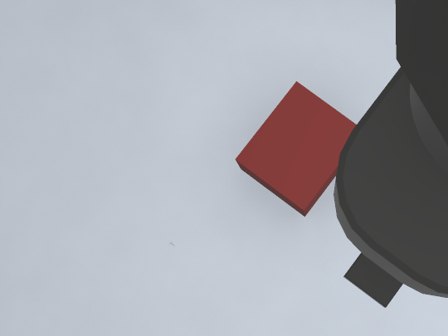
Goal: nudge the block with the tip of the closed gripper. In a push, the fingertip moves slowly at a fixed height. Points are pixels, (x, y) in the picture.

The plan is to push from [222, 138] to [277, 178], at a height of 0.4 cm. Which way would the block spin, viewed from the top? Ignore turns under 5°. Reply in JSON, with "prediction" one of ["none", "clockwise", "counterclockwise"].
{"prediction": "counterclockwise"}

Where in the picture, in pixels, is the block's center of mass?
[300, 150]

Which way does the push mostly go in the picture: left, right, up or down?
right
